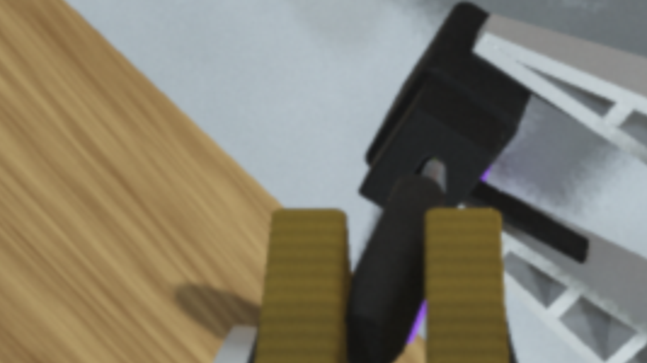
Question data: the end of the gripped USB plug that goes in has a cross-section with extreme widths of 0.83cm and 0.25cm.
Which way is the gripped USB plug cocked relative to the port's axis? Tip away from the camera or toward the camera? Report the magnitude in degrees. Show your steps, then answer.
If it were straight, the gripped USB plug would be seen about 40° from end-on
It's seen about 39° from end-on
Its tail end leans 40 - 39 = 1° toward the camera, so its tip points away from the camera
So: 1° away
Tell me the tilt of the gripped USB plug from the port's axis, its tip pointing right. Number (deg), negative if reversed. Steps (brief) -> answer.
Tip at (435, 186)
30 mm back along its center line: (363, 347)
If it were straight, that would be at (361, 350)
The difference has a component of 0.5 px right
At about 9.29 px/mm, that's 0.5 / 9.29 = 0.1 mm
Its tail end leans asin(0.1 / 30) = 0° that way
So: 0
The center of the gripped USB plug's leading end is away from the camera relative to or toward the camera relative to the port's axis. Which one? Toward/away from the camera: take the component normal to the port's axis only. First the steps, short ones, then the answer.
Tip at (435, 186), port at (423, 177)
Gap along the axis ≈ 10.7 mm
Pushed straight in, it lands at (456, 138)
Its miss has a component of 49.7 px toward the camera
Scale that way ≈ 5.76 px/mm
Offset = 49.7 / 5.76 = 8.6 mm
So: Toward
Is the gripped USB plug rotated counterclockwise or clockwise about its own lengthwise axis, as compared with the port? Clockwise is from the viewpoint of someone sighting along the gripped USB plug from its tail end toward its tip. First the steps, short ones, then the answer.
Across its tip, its midline runs from (425, 184) to (444, 187)
Matched to the port, that would run from (426, 180) to (443, 191)
So it's rolled about 27° counterclockwise
So: Counterclockwise
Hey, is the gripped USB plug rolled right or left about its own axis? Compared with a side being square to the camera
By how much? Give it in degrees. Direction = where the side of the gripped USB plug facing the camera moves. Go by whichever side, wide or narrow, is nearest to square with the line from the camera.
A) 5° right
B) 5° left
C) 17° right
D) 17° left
D
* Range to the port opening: 16.0 cm
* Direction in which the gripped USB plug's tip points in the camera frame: [0.26, -0.64, 0.72]
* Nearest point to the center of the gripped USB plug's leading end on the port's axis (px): (400, 225)
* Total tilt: 1°
